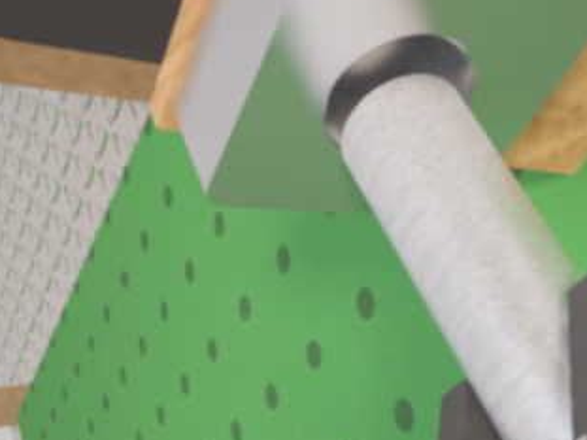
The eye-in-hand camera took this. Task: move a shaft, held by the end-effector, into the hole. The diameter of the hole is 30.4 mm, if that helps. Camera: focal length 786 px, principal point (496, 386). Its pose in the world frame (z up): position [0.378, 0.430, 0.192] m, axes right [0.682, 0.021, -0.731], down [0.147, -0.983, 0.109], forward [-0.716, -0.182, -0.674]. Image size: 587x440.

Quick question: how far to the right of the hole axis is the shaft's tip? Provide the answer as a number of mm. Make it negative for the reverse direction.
-2.4
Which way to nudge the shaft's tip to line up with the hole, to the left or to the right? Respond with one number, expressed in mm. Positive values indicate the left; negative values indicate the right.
-2.4
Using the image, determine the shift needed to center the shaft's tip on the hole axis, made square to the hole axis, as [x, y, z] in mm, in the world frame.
[2.2, 1.9, -0.4]
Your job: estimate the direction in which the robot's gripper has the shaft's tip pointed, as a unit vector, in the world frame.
[-0.70, 0.71, 0.00]
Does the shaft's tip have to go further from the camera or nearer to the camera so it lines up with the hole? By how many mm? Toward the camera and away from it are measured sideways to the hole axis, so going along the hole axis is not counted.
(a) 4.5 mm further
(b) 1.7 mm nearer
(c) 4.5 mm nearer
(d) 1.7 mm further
b
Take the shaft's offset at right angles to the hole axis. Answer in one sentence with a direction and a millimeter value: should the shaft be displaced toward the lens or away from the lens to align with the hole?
It should be displaced 1.7 mm toward the lens.
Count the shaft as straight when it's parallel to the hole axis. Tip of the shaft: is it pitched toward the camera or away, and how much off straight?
Away, 3.4°
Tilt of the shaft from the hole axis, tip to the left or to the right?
left
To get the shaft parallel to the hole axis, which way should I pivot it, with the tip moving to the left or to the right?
right
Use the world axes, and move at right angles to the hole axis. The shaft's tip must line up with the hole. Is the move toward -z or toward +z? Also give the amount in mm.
-z, 0.4 mm
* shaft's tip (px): (398, 123)
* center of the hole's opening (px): (401, 102)
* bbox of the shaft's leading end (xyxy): [347, 76, 447, 165]
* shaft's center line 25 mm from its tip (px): (455, 214)
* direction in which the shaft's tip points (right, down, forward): [-0.47, -0.80, 0.37]
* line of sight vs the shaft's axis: 48.7°
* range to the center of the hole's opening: 16.5 cm
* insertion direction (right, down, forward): [-0.42, -0.85, 0.32]
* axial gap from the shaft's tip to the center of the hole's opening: 2.7 mm
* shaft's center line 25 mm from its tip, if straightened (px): (449, 223)
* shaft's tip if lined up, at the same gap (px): (406, 112)
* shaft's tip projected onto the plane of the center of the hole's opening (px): (393, 113)
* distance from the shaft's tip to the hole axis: 2.9 mm
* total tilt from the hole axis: 5.2°
